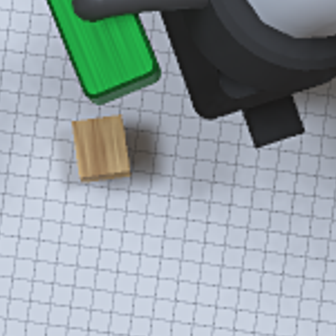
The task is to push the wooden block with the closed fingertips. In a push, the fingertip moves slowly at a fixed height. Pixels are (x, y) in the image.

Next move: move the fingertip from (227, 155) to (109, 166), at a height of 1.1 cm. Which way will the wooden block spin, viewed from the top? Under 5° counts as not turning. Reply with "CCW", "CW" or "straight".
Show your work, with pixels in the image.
In the image, it goes mostly left.
The center of mass is at (101, 149).
The push's line passes below the center of mass.
Pushing left, below the center of mass, turns it clockwise.
Answer: CW
